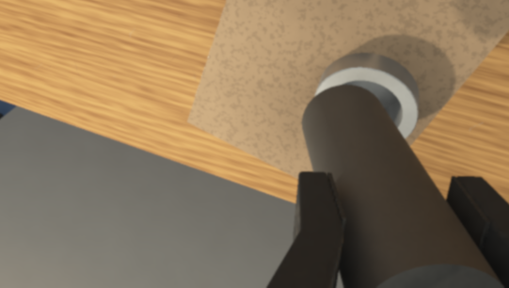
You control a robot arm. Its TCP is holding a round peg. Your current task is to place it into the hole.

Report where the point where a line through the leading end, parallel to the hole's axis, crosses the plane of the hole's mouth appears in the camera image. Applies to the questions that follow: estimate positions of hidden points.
(352, 83)

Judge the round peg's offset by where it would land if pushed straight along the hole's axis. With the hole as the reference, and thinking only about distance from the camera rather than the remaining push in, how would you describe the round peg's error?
Closer to the camera than the target

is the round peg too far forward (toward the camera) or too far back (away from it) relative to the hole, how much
too far forward, 11.6 mm

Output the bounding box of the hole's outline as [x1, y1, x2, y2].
[326, 80, 402, 139]

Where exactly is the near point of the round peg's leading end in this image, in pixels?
(347, 84)

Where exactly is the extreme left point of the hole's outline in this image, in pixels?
(327, 102)

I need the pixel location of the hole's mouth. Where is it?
(363, 110)

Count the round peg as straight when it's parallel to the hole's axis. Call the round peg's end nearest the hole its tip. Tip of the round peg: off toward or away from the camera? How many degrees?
Away, 13.0°

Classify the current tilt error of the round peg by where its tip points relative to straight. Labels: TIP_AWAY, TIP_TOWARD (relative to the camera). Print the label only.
TIP_AWAY

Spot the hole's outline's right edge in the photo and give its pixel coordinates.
(401, 120)

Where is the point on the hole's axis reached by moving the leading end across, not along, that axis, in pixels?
(355, 151)

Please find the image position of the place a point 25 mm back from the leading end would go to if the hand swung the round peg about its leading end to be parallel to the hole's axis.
(329, 174)

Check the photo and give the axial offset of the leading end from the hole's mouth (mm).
23.7 mm

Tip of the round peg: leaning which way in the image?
Left

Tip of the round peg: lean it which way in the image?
Right

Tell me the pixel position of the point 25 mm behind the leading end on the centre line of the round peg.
(362, 165)

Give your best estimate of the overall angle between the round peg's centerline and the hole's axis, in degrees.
23.0°
